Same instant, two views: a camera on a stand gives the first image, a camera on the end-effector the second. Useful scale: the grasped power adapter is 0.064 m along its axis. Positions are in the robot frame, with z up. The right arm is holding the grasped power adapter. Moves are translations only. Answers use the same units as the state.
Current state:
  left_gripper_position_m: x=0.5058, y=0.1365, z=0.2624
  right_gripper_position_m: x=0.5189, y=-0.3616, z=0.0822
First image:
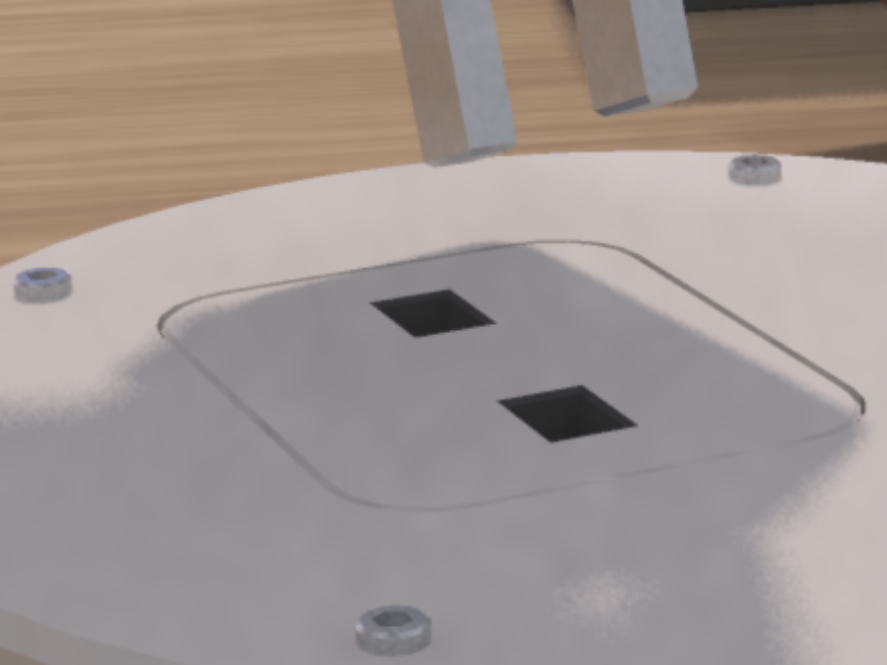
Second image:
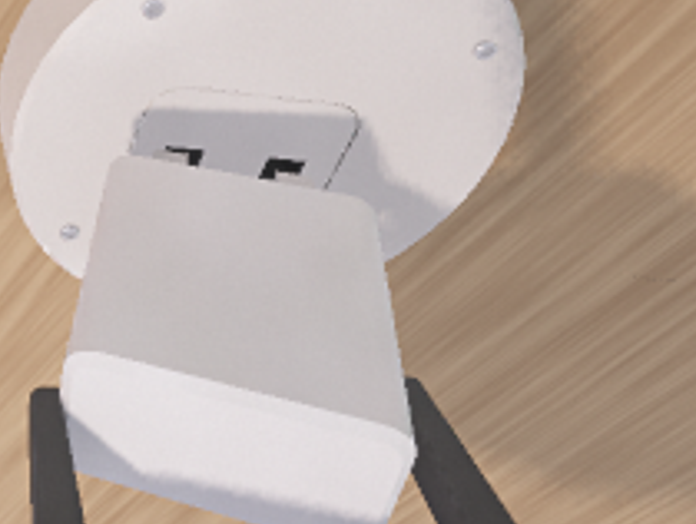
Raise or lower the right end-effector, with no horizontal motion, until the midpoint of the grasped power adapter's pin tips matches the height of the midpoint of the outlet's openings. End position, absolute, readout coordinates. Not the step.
x=0.5189, y=-0.3616, z=0.0701
